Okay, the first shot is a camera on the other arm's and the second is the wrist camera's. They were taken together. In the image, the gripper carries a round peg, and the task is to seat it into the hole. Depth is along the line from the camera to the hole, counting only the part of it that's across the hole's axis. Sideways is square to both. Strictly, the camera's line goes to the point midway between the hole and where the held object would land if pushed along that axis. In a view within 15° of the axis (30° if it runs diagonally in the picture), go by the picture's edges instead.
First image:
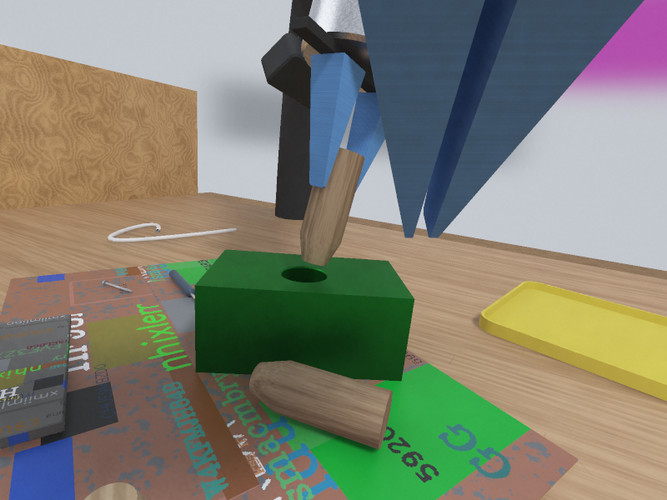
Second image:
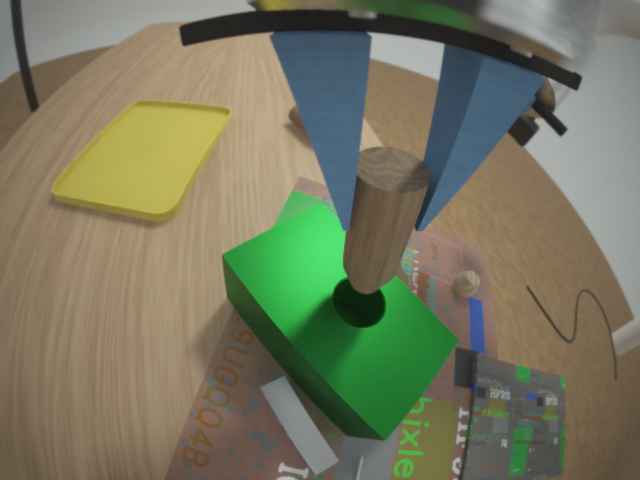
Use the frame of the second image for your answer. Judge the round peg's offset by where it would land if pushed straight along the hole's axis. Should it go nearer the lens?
Yes
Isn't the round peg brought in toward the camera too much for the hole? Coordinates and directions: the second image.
No
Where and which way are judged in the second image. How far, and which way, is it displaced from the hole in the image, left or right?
4.8 mm left
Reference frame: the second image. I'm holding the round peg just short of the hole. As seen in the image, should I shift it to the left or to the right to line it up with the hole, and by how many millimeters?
To the right, 4.8 mm
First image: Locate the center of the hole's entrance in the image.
(304, 273)
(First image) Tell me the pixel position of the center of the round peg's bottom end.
(313, 262)
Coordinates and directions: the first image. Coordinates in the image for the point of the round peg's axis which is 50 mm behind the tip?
(334, 186)
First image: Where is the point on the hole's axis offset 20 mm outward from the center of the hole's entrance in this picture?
(306, 244)
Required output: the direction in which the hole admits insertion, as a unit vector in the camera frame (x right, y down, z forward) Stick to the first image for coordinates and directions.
[-0.09, 0.96, 0.26]
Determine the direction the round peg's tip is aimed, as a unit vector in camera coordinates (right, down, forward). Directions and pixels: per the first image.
[-0.27, 0.96, 0.09]
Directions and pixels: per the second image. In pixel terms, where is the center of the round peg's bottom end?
(365, 280)
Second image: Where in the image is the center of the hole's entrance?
(360, 300)
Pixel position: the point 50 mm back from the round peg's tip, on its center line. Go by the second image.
(382, 213)
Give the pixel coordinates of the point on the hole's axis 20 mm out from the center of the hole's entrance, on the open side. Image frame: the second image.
(374, 283)
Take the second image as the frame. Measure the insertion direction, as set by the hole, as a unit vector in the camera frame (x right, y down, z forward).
[-0.24, 0.59, 0.77]
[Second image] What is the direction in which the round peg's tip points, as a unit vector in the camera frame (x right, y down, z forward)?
[0.00, 0.64, 0.77]
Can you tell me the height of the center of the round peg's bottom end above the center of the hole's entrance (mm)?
10.1 mm
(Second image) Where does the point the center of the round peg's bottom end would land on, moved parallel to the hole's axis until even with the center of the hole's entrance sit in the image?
(358, 288)
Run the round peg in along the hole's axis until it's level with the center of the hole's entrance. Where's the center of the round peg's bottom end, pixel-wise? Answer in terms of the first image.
(312, 277)
